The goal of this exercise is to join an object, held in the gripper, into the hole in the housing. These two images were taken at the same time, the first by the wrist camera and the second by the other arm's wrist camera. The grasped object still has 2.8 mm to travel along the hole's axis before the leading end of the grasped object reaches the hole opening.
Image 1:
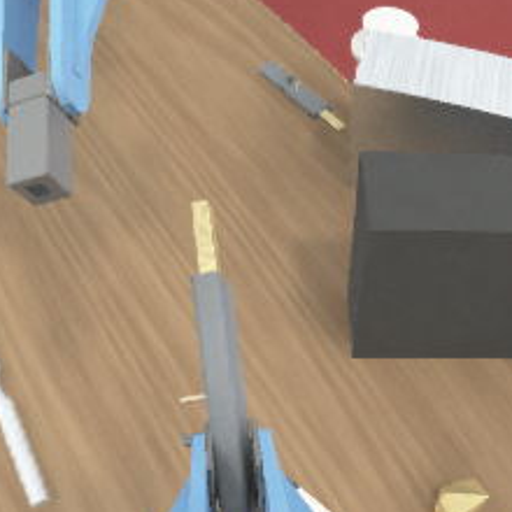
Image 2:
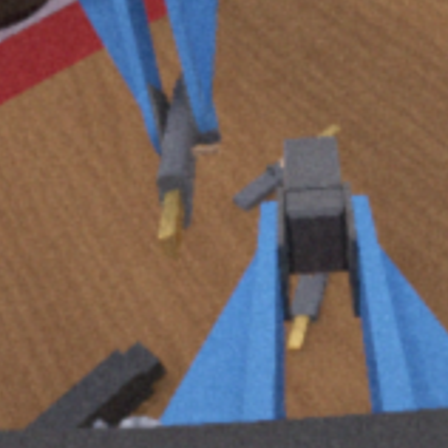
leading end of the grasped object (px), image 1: [202, 206]
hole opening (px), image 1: [39, 191]
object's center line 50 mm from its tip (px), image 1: [234, 465]
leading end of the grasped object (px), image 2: [168, 247]
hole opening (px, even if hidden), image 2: [311, 166]
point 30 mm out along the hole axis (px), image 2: [306, 95]
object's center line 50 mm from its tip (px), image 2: [183, 128]
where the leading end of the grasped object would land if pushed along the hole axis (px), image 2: [166, 256]
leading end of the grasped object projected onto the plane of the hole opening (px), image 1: [200, 193]
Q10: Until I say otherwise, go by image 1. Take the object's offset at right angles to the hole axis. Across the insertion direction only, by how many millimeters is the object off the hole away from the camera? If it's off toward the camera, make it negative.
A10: +4.9 mm
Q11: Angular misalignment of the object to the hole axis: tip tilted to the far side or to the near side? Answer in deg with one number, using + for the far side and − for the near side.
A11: 1
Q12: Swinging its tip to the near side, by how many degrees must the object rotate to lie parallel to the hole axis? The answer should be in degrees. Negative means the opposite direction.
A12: 1
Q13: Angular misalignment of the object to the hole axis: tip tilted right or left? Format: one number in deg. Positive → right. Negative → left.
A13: -2
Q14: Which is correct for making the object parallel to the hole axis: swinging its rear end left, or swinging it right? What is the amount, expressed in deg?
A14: left, 2°
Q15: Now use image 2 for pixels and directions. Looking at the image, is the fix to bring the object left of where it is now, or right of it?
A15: The fix is to bring it right.
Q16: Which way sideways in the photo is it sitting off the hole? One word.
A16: left
